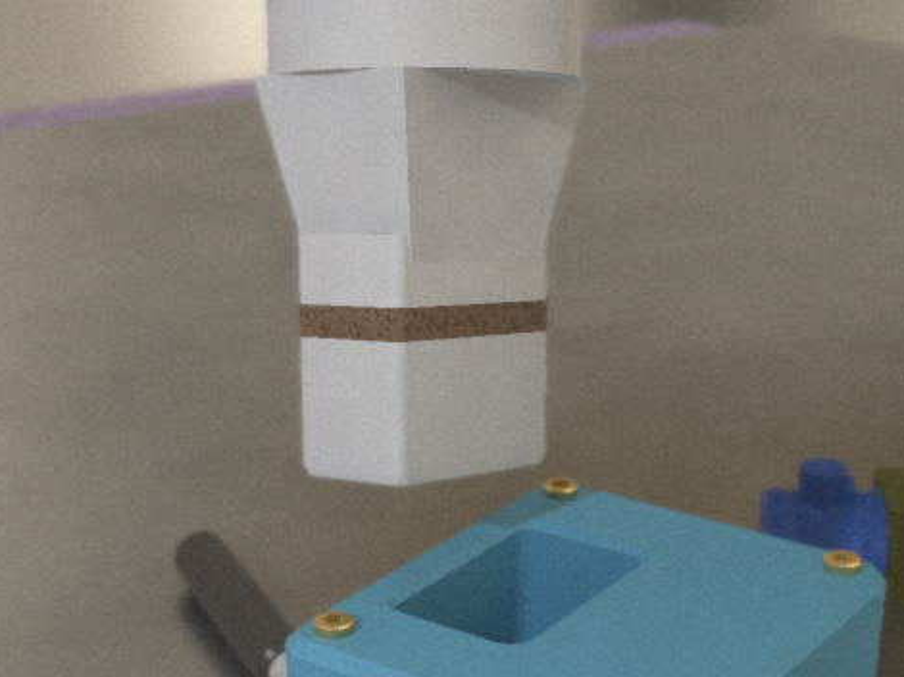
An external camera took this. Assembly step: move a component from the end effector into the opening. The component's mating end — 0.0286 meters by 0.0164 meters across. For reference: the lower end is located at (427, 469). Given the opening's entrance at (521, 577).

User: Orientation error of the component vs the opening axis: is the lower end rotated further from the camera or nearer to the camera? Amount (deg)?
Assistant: nearer, 14°
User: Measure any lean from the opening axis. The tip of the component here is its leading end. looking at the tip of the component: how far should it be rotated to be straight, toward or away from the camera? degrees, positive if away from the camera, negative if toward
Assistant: +14°
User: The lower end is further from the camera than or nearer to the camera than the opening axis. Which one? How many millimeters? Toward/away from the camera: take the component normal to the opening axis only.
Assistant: further, 7 mm
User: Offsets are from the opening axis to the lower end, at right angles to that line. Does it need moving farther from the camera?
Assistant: No.
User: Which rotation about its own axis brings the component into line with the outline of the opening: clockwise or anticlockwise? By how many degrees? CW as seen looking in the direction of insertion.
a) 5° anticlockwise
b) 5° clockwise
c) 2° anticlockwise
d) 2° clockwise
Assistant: a
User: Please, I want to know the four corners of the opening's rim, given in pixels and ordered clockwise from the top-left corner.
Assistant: (387, 603), (525, 519), (647, 553), (516, 643)
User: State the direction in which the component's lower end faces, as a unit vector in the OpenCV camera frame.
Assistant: [0.00, 0.97, 0.25]
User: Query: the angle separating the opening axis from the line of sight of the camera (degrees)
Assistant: 65°
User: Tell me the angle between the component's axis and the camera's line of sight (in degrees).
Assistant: 82°
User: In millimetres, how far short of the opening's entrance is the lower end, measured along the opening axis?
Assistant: 11 mm
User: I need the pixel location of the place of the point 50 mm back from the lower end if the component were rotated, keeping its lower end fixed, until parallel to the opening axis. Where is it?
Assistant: (424, 50)
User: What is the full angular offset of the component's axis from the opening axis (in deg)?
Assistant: 14°
